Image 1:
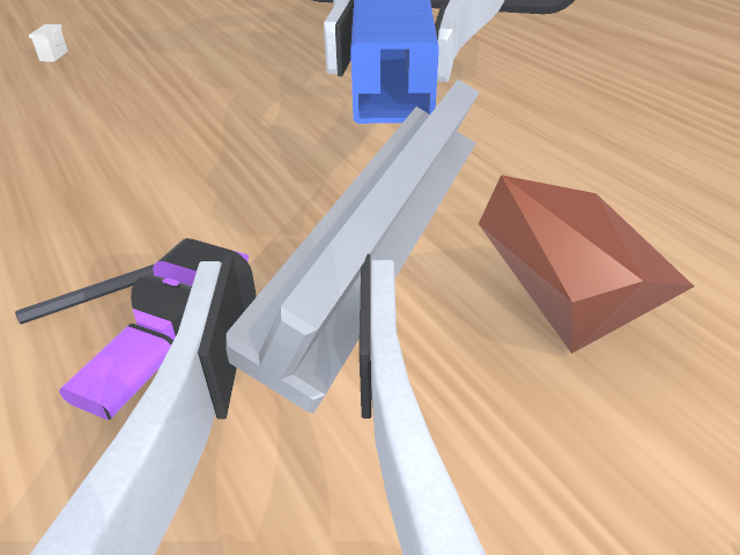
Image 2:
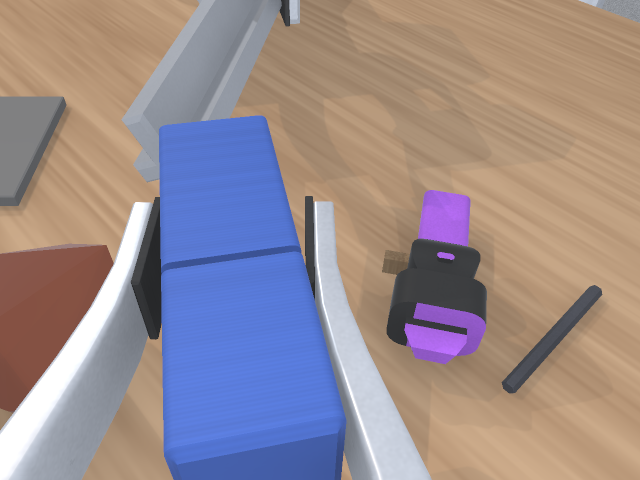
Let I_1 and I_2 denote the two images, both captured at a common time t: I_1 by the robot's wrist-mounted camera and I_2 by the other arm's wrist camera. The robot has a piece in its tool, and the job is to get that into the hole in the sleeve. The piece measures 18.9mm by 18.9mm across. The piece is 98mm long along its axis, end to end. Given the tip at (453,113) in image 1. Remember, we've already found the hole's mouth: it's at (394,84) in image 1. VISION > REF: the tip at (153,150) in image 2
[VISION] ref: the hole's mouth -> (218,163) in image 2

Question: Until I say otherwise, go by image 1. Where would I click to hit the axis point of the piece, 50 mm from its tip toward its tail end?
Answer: (386,206)
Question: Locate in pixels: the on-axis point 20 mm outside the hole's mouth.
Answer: (396,120)
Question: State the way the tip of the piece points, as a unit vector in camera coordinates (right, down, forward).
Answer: [0.37, -0.58, 0.73]
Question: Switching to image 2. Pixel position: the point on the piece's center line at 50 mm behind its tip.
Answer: (212,47)
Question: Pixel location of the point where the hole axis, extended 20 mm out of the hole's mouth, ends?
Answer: (212,117)
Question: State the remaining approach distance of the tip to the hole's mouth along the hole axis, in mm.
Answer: 12.0 mm
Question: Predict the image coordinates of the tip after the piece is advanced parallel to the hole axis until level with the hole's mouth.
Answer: (153,180)
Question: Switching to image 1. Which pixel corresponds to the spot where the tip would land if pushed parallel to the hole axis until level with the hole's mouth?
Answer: (449,92)
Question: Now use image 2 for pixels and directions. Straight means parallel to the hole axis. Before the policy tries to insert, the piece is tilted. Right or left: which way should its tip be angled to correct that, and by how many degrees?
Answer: Right, 21 degrees
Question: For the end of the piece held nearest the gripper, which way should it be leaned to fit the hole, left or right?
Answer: left
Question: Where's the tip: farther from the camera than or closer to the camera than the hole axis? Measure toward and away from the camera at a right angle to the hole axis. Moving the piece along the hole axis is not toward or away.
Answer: farther
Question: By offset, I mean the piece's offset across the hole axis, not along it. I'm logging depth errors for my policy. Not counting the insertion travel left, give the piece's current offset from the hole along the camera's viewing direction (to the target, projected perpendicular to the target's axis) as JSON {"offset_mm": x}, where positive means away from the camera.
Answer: {"offset_mm": 4.0}
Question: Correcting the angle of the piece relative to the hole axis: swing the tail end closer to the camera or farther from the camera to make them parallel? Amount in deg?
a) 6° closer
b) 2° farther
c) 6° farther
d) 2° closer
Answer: c
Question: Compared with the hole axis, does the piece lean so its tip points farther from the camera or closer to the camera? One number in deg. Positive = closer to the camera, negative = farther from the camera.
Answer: -6
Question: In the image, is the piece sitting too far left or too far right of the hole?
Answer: Left
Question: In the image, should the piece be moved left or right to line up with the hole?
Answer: Right
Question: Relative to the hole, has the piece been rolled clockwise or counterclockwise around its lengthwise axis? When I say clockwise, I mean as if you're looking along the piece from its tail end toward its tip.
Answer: clockwise
